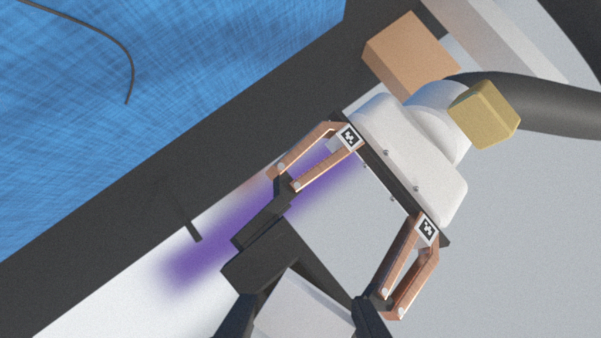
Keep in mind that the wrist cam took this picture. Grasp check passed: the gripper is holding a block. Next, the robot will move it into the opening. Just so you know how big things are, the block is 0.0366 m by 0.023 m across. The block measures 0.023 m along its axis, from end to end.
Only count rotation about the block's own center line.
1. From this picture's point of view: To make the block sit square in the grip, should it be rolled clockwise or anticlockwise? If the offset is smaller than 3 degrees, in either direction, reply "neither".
anticlockwise

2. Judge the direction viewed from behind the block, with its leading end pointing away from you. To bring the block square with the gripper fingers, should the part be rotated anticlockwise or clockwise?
anticlockwise
